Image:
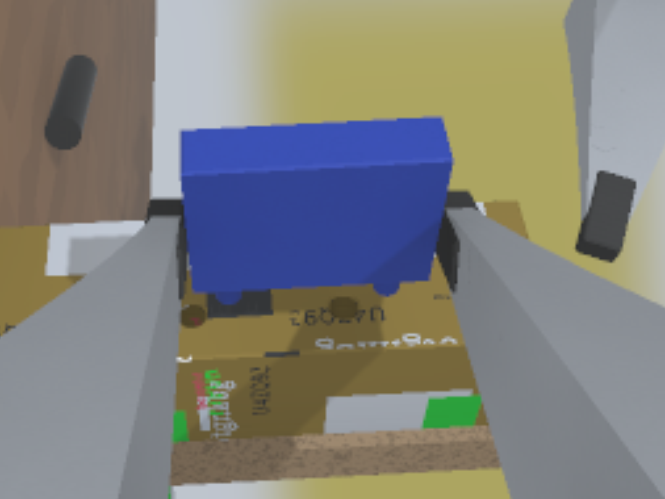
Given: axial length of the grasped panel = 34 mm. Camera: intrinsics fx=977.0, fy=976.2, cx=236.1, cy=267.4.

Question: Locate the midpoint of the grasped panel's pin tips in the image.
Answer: (307, 291)

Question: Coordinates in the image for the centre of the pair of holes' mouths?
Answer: (267, 310)

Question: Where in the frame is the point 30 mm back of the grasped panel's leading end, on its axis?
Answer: (313, 163)

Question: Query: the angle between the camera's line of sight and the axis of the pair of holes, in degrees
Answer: 35°

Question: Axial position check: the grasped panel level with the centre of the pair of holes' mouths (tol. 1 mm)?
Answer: no

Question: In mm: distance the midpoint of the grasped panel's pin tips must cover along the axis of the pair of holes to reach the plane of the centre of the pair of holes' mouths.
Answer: 5.8 mm

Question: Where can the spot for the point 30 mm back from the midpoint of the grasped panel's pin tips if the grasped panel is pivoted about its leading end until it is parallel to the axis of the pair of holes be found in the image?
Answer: (313, 163)

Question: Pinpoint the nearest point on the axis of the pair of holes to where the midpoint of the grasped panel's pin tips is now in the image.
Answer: (267, 289)

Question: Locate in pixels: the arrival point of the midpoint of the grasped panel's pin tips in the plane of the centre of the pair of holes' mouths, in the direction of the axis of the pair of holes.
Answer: (306, 312)

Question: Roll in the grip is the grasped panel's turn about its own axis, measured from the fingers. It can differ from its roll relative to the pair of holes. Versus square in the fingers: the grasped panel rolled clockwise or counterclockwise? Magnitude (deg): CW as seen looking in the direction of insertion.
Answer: counterclockwise, 2°

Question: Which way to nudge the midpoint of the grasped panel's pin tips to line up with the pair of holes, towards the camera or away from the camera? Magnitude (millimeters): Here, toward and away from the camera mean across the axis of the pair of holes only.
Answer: away, 0.3 mm

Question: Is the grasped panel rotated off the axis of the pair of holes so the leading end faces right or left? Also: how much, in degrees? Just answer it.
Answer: 0°

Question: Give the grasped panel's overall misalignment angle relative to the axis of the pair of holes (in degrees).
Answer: 0°
